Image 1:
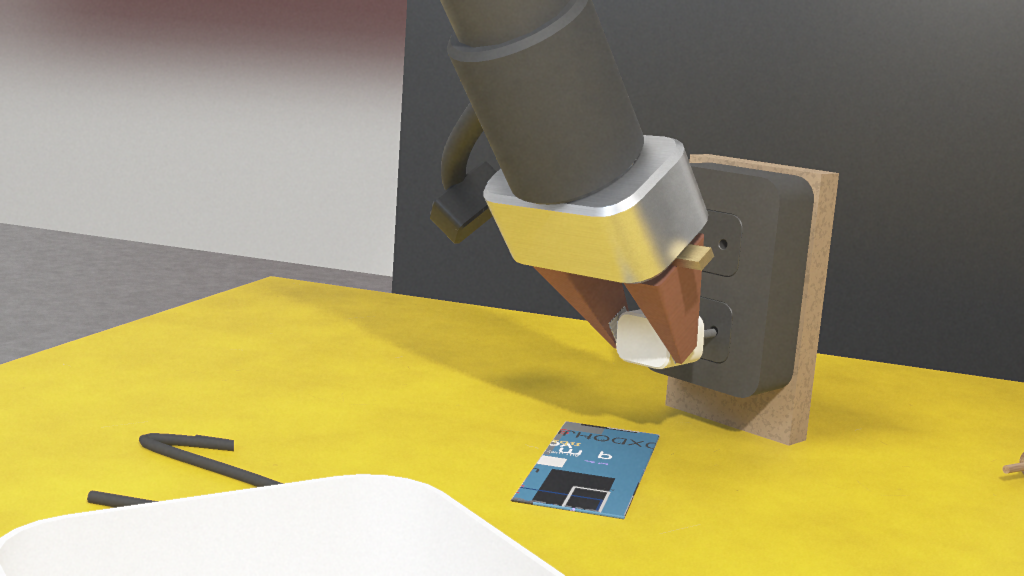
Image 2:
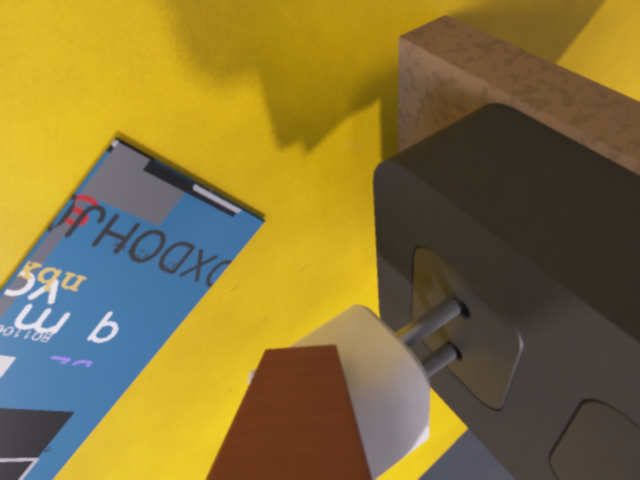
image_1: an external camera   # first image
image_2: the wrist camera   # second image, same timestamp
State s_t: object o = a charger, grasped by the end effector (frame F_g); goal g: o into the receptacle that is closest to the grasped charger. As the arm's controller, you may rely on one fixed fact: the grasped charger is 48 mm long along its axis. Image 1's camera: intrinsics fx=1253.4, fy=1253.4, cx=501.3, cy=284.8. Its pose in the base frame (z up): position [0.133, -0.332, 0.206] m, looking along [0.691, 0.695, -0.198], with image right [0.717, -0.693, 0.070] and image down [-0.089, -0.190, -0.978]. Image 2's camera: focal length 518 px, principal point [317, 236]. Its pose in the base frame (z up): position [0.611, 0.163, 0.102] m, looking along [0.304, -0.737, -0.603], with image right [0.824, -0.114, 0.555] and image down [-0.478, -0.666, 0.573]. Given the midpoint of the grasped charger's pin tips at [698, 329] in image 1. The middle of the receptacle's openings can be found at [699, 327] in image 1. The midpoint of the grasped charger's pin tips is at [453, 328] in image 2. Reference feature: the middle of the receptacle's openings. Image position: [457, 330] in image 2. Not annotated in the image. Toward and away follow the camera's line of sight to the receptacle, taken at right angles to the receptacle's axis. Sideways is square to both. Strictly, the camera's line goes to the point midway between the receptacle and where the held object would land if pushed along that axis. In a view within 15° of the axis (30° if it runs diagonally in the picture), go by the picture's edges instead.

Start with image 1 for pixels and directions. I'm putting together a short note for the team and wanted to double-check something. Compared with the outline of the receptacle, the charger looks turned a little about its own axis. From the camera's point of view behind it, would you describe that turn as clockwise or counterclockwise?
Counterclockwise
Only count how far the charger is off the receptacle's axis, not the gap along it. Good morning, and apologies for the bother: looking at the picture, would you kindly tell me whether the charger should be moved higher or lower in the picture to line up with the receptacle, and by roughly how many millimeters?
Higher, by 1.3 mm
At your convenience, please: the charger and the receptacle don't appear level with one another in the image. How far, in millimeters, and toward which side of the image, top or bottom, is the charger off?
Toward the bottom, 1.3 mm
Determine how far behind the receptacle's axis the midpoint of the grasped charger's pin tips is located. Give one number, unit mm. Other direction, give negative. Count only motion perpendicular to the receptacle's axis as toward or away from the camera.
0.3
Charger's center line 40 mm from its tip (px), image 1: [651, 338]
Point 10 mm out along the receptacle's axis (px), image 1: [687, 329]
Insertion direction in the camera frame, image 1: [0.72, -0.09, 0.69]
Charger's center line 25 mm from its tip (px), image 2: [370, 387]
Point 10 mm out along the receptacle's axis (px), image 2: [425, 353]
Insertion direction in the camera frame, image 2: [0.82, -0.48, 0.30]
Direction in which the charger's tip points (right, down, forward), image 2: [0.82, -0.48, 0.30]
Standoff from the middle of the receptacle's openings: 0.2 mm
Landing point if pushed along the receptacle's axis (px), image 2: [453, 327]
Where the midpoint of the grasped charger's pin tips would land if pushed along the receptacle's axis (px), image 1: [699, 329]
